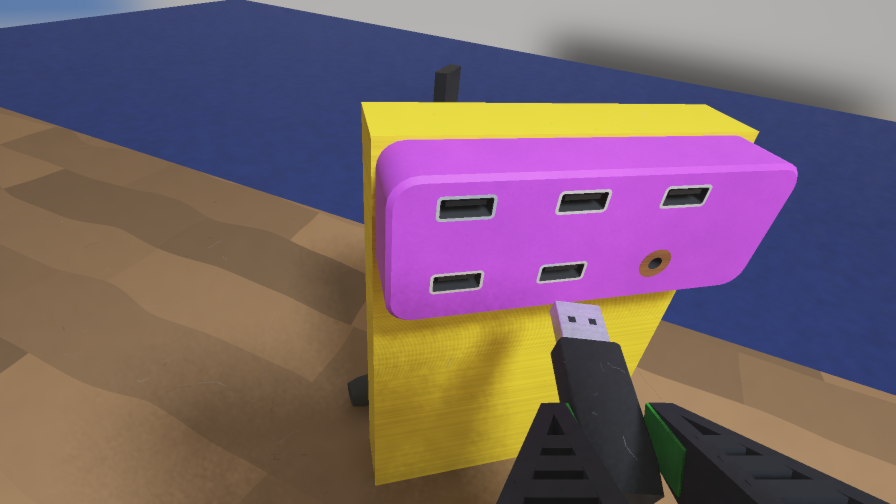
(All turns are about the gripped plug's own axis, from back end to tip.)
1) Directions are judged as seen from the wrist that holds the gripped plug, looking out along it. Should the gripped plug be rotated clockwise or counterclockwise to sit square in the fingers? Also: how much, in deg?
Counterclockwise, 10.0 degrees
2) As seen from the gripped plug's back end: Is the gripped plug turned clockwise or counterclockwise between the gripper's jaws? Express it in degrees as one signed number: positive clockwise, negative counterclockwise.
10.0
